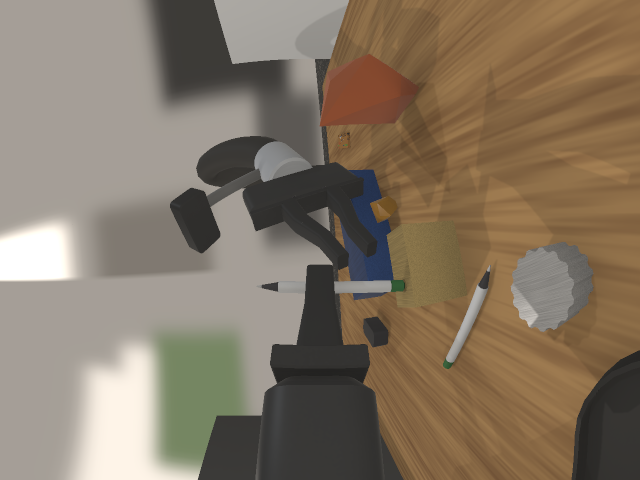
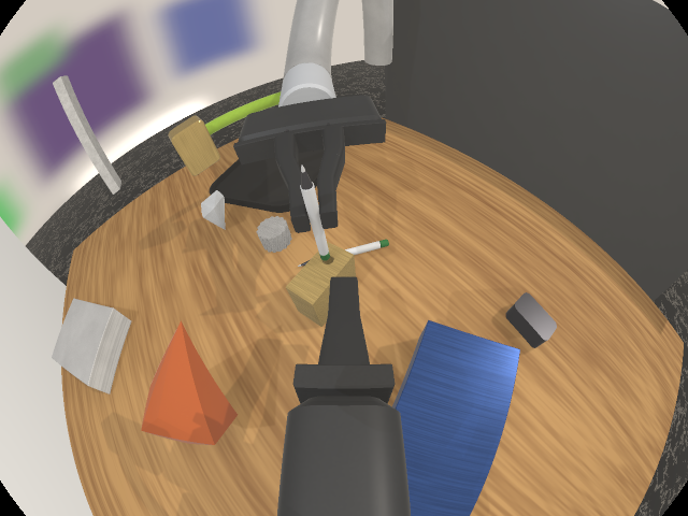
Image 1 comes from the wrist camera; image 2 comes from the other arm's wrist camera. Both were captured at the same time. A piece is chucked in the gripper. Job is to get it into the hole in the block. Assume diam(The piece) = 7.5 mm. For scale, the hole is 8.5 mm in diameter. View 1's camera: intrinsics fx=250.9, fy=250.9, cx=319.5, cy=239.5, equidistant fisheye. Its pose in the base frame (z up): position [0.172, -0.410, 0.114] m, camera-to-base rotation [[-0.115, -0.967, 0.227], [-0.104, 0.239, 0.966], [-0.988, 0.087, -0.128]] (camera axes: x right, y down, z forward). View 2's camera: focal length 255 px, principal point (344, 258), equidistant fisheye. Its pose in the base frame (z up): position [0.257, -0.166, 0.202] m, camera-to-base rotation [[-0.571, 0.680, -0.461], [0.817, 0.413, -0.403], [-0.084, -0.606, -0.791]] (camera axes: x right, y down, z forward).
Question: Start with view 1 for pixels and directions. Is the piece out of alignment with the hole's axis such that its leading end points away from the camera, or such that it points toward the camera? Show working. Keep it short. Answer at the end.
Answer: If it were straight, the piece would be seen about 65° from end-on
It's seen about 71° from end-on
Its back end leans 71 - 65 = 6° away from the camera, so its leading end points toward the camera
=> Toward

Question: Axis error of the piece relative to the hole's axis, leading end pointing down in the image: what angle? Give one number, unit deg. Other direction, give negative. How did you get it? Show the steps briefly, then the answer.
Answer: Leading end at (403, 285)
50 mm back along its center line: (326, 287)
If it were straight, that would be at (327, 296)
The difference has a component of 9.3 px up in the image
At about 1.63 px/mm, that's 9.3 / 1.63 = 5.7 mm
Its back end leans asin(5.7 / 50) = 7° that way, so its leading end points down in the image
=> +7
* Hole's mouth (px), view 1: (403, 285)
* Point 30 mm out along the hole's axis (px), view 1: (360, 292)
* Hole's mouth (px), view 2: (328, 259)
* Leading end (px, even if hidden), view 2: (325, 257)
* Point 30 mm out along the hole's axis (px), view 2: (322, 233)
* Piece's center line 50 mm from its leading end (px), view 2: (315, 218)
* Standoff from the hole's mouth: 1.1 mm
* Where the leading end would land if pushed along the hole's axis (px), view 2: (325, 258)
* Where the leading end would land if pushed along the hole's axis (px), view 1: (405, 285)

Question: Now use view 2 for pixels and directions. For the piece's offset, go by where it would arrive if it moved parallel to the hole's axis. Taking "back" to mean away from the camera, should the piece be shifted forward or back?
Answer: forward

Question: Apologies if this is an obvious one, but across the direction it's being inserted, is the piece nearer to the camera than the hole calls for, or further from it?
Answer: further

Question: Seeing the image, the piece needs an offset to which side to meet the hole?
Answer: The right

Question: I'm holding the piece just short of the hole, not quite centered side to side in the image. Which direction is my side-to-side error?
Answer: Leftward.
